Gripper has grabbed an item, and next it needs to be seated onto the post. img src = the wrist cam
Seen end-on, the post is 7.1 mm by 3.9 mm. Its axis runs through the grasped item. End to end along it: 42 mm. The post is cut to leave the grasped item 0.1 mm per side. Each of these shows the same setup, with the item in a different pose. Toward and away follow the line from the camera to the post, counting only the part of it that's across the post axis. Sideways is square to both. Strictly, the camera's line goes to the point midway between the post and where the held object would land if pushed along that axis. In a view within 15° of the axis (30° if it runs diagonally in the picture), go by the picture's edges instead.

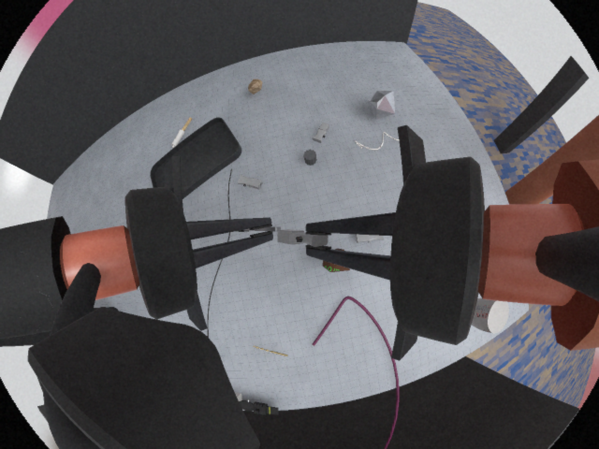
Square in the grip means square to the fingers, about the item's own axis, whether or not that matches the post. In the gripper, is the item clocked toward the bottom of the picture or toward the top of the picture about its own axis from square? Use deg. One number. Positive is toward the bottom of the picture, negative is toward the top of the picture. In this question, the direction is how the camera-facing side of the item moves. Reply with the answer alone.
-0.2
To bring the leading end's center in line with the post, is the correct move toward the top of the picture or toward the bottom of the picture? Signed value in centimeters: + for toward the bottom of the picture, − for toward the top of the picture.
-0.57
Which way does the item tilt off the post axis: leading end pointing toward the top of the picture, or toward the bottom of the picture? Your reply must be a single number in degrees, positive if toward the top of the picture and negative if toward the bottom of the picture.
3.1
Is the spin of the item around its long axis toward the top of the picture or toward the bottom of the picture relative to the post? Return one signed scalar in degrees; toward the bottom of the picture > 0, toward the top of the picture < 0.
0.0
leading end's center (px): (283, 235)

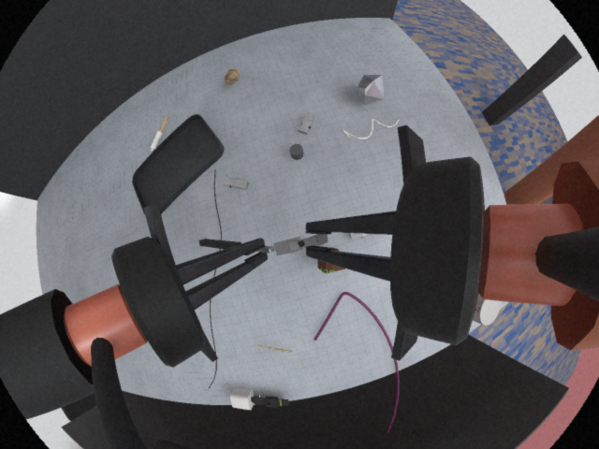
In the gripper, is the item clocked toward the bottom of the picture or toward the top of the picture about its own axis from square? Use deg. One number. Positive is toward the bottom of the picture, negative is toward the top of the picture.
5.7
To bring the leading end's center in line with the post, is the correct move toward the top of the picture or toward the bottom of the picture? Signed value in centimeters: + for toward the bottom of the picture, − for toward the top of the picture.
0.22
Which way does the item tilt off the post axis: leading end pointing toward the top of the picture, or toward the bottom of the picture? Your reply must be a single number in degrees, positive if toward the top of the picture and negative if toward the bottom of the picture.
-12.9
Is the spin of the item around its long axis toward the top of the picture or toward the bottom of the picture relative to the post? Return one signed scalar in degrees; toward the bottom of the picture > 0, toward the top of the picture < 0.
-3.0
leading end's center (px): (280, 248)

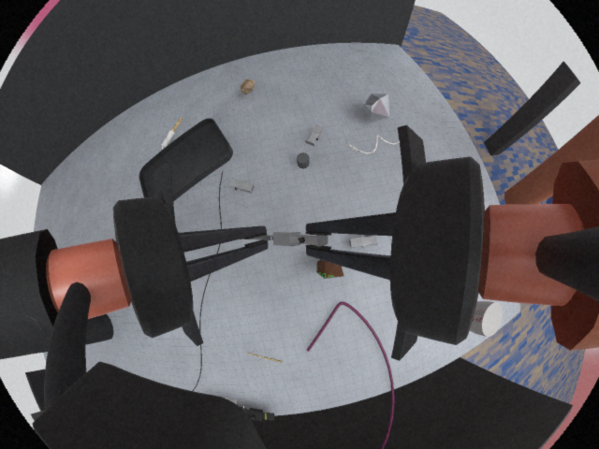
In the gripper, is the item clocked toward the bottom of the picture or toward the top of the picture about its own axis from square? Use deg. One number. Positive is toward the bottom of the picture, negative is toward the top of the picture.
0.0
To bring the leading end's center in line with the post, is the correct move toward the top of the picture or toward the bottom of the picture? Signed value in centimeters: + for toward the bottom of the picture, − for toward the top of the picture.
0.00
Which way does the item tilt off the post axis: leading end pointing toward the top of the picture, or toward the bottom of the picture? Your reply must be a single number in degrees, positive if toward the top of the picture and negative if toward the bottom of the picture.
0.0
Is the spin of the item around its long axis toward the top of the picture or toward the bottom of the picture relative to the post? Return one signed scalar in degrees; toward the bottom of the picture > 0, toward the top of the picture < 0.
0.0
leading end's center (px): (278, 238)

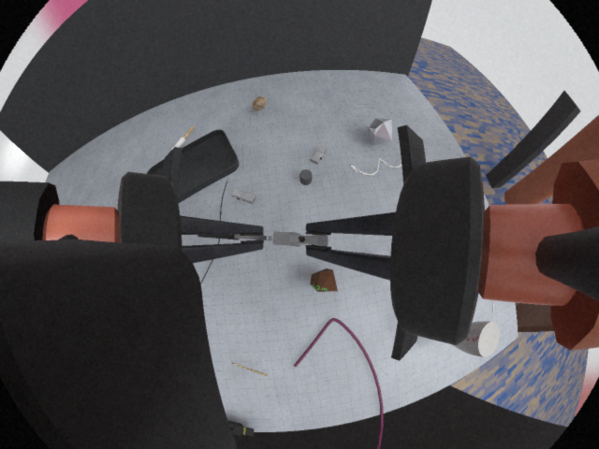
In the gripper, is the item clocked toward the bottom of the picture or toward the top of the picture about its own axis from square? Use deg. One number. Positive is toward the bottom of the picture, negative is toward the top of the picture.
-8.8
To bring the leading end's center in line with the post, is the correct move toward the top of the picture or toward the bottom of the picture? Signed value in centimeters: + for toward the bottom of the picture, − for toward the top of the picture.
0.00
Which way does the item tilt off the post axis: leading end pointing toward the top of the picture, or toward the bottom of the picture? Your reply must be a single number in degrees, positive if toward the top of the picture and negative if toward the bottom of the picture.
0.0
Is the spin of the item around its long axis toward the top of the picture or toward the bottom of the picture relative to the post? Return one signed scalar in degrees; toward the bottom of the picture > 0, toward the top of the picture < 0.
0.0
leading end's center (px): (278, 238)

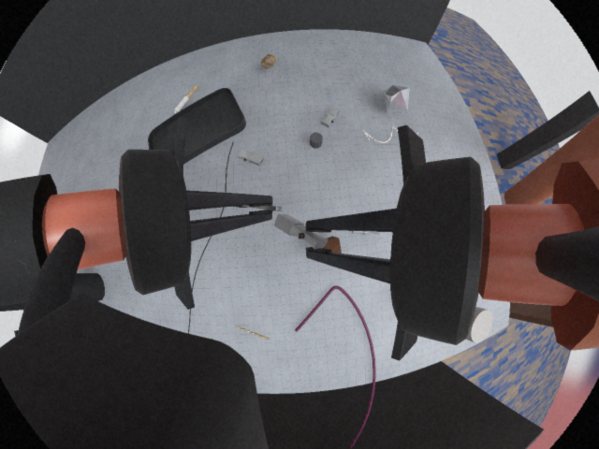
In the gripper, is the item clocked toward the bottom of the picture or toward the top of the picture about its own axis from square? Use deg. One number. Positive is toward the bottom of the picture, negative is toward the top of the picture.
-0.2
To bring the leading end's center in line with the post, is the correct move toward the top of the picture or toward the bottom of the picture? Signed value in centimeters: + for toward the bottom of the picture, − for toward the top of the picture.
-0.87
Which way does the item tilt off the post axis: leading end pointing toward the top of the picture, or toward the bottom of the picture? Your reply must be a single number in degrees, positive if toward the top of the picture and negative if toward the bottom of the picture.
17.2
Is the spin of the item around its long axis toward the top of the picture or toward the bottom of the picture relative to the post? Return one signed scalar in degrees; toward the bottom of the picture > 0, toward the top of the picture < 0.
0.0
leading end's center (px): (280, 219)

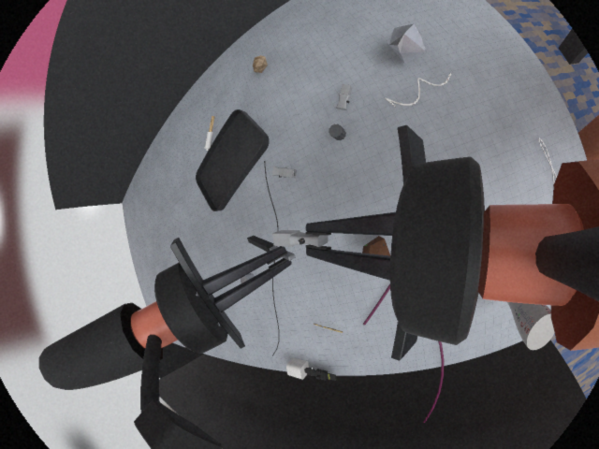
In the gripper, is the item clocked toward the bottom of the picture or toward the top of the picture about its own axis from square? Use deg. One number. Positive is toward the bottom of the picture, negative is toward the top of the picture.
8.9
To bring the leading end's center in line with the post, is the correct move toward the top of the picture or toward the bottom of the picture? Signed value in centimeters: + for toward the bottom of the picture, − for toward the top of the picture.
1.17
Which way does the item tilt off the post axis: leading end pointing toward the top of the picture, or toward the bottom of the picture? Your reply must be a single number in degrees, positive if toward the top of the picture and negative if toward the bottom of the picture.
-13.7
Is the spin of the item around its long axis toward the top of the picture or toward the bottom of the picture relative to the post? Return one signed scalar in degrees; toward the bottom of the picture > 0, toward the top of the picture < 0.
-11.6
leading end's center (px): (278, 237)

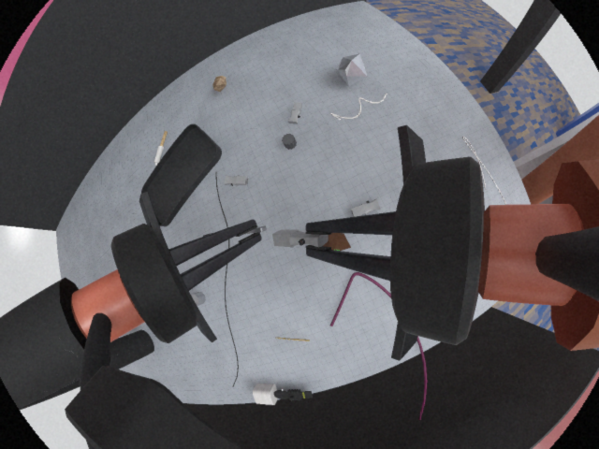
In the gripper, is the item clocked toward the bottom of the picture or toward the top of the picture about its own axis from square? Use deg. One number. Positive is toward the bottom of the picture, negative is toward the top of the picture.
13.9
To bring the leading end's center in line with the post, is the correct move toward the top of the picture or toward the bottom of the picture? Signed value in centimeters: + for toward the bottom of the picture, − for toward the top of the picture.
-0.89
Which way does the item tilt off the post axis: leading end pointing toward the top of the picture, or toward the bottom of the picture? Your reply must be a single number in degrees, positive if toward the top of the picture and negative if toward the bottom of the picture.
6.6
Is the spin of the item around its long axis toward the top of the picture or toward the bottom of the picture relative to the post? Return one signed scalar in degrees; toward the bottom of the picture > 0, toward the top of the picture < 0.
1.5
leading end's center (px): (278, 237)
